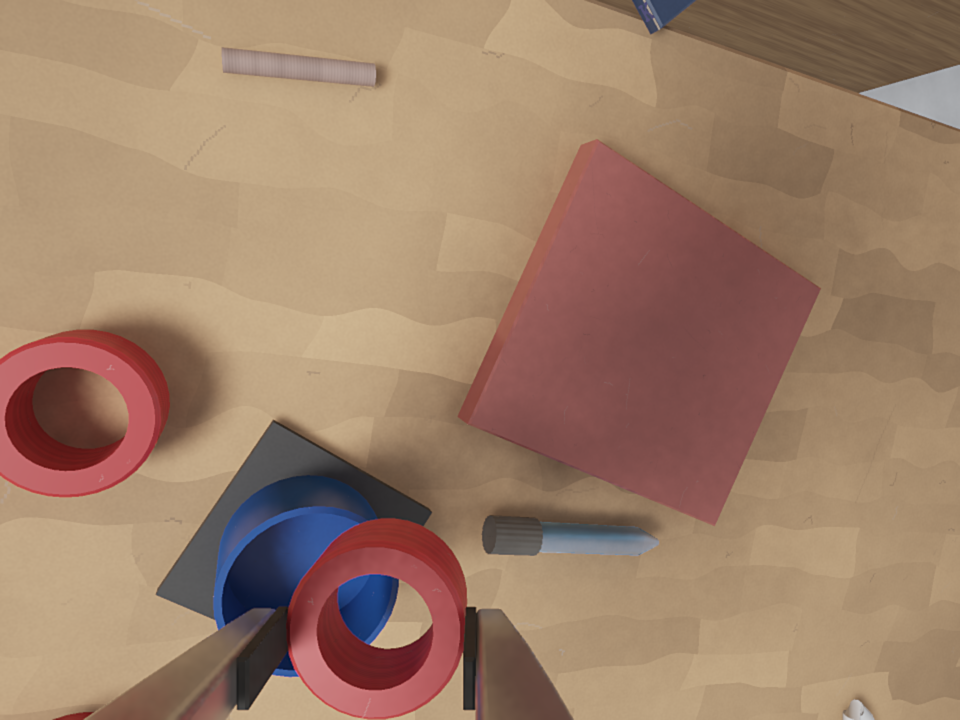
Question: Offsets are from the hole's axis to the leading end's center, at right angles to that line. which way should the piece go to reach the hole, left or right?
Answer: left

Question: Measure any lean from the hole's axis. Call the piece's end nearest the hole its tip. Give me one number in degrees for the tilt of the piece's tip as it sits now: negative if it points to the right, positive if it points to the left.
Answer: -17°

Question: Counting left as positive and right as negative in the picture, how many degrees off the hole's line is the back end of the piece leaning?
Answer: 17°

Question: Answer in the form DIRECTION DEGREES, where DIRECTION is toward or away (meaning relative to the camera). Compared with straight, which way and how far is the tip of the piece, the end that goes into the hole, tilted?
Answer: away 13
